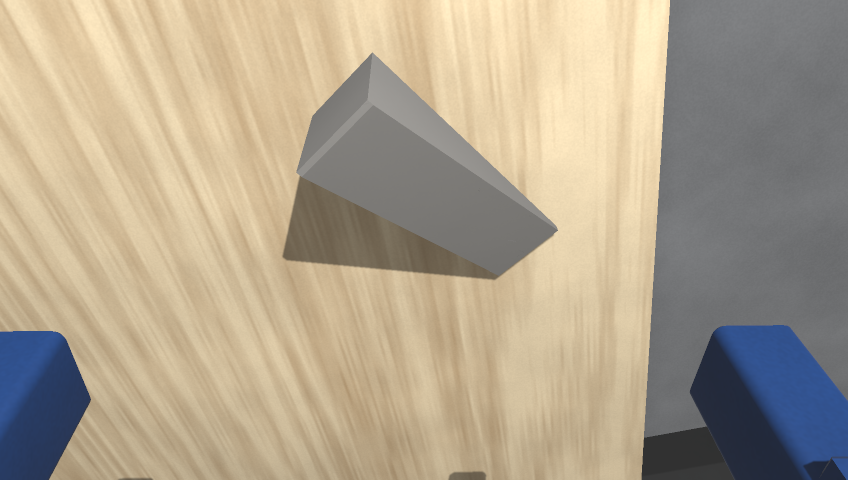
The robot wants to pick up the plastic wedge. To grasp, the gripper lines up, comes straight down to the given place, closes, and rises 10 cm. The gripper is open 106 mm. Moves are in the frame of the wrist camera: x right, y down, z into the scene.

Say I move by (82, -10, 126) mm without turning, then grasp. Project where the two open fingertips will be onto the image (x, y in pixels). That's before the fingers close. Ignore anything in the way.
(487, 270) and (763, 269)

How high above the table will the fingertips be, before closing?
8 mm

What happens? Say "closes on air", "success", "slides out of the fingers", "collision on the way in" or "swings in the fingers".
collision on the way in

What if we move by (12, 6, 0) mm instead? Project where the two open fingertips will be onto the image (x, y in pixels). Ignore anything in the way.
(151, 401) and (766, 393)

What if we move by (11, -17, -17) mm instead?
(88, 274) and (823, 271)

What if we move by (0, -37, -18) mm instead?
(9, 127) and (752, 132)

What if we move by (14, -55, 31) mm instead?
(222, 84) and (698, 89)

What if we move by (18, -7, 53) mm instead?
(267, 296) and (674, 293)

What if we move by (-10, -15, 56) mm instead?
(164, 263) and (568, 262)
